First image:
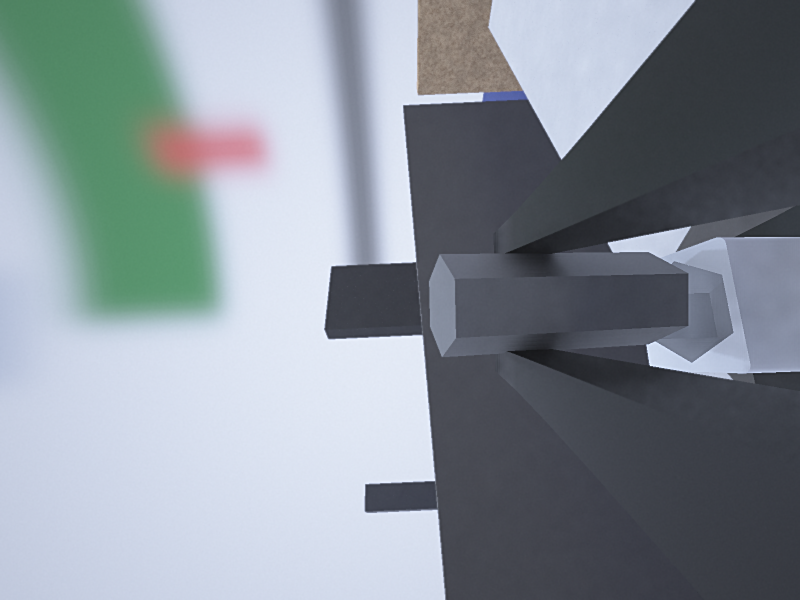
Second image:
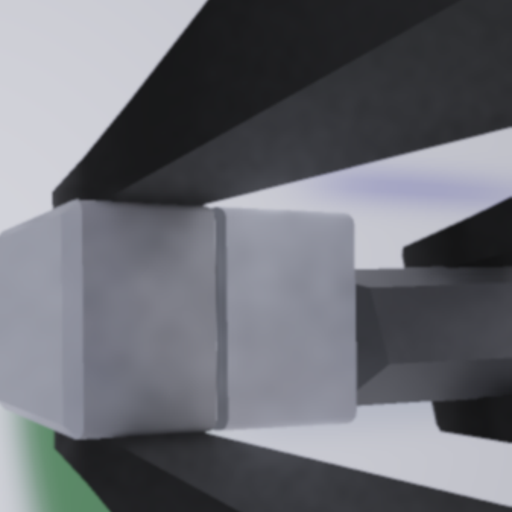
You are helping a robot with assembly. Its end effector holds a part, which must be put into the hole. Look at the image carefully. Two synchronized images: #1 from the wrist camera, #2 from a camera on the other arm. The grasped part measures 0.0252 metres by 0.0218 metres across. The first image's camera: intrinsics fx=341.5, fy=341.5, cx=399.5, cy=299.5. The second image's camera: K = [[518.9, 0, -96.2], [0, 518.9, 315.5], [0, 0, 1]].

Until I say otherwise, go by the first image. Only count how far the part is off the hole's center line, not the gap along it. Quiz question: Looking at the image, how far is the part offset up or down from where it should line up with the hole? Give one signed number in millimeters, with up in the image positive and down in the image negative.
+4 mm
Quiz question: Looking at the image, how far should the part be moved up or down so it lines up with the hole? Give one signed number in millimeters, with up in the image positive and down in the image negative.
-4 mm
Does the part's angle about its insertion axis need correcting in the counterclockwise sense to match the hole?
Yes.
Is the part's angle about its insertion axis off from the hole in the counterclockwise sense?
No.
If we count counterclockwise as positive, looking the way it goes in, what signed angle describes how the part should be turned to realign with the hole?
12.0°
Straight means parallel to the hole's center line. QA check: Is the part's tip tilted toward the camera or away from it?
The tip is tilted 5.2° away from the camera.
